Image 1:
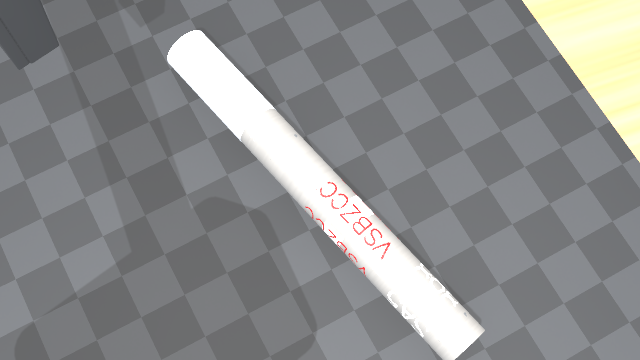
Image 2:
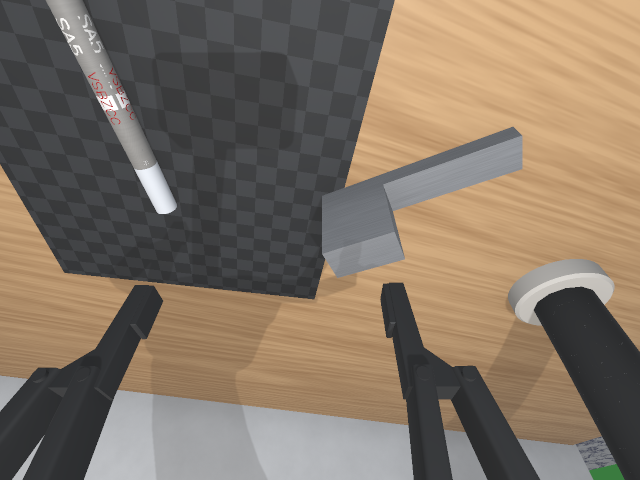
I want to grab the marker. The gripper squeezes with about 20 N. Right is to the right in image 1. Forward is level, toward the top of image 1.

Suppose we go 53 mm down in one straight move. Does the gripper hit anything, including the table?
No
